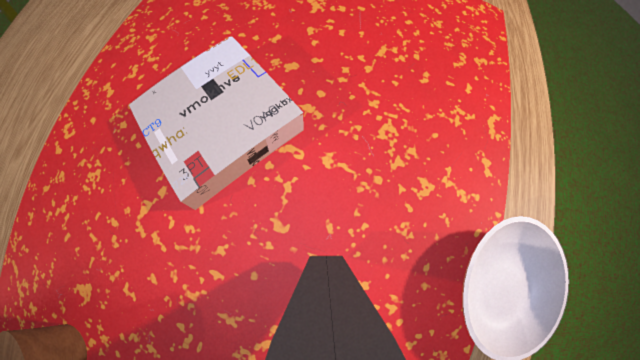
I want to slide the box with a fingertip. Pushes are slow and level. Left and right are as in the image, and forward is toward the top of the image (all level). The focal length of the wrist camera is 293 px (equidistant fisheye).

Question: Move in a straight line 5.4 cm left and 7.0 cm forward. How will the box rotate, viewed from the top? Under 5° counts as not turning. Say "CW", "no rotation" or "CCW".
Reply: no rotation

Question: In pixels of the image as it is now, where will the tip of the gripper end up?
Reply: (232, 137)

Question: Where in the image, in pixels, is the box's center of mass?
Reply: (211, 115)
